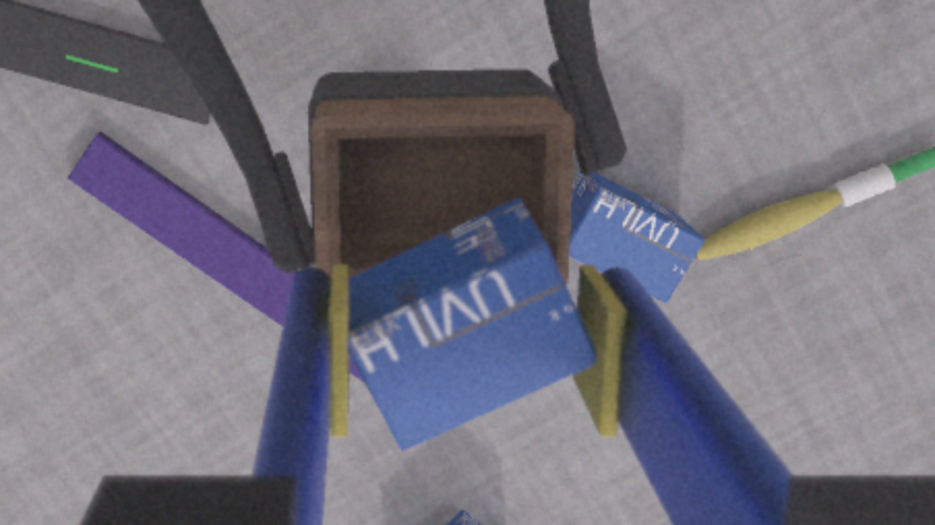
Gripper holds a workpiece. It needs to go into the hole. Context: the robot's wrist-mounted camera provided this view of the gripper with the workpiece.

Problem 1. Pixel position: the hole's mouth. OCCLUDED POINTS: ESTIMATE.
(442, 205)
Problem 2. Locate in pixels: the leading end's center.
(456, 290)
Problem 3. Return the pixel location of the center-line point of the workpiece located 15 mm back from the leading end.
(464, 321)
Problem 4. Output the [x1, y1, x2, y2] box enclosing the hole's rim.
[337, 136, 548, 272]
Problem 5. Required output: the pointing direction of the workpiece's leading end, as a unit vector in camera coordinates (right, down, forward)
[0.00, -0.29, 0.96]
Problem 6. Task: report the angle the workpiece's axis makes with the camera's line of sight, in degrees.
18.8
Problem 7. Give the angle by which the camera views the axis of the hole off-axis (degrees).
14.3
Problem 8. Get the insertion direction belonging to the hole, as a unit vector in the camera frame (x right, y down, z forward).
[0.00, -0.29, 0.96]
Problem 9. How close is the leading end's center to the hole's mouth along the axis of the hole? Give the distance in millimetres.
Unclear when looking along the axis: about 0 to 6 mm. A side view would help.
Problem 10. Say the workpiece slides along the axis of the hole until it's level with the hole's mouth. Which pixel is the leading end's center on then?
(454, 285)
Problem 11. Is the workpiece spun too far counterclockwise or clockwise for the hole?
Counterclockwise
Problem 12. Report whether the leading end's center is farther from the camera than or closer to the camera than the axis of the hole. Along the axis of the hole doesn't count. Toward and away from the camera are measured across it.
farther
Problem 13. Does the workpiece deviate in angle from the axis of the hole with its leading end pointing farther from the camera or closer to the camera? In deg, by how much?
0.0°
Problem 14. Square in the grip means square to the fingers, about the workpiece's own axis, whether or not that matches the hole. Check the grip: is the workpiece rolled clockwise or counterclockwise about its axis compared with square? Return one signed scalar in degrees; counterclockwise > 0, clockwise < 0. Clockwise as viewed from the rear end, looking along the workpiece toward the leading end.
26.6
